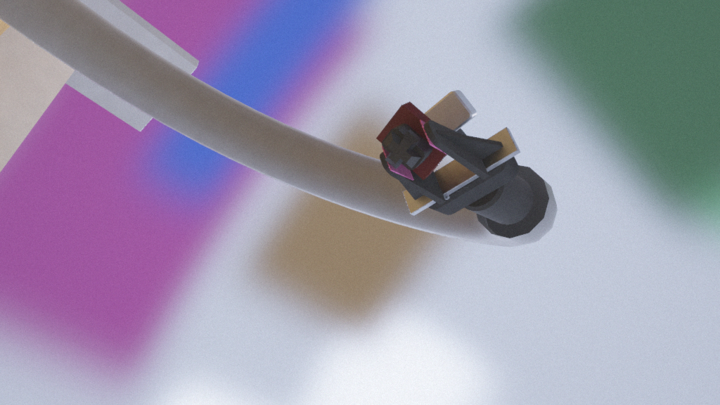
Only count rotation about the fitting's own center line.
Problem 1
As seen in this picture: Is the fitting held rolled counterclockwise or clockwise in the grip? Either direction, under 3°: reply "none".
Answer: Counterclockwise
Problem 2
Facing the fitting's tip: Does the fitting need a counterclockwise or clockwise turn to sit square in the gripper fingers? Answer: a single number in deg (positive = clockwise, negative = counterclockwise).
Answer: 16
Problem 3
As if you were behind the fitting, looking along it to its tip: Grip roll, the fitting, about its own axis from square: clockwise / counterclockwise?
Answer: Clockwise
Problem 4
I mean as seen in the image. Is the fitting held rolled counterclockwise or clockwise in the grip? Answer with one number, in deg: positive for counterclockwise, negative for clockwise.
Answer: 16
